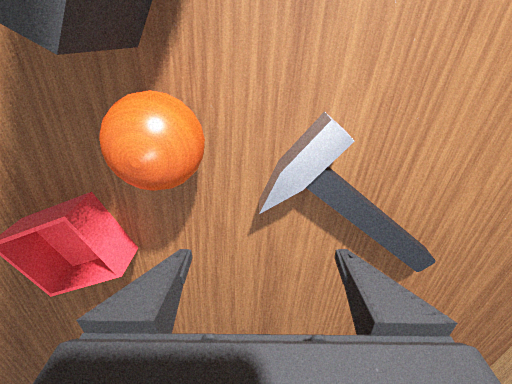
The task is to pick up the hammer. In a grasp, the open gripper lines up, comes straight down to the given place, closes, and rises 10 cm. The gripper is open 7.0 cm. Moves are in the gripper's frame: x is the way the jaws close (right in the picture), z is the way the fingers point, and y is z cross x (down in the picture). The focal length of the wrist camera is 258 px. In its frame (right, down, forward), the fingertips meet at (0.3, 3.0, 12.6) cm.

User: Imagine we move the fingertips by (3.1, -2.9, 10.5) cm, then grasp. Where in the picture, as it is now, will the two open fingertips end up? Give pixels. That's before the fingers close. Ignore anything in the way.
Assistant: (257, 129) and (347, 128)

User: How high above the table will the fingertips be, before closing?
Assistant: 1.4 cm

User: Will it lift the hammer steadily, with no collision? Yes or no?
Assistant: No

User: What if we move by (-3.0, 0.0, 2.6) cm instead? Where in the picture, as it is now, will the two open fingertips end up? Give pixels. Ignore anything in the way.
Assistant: (150, 221) and (270, 220)

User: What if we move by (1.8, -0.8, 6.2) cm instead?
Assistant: (237, 178) and (341, 178)
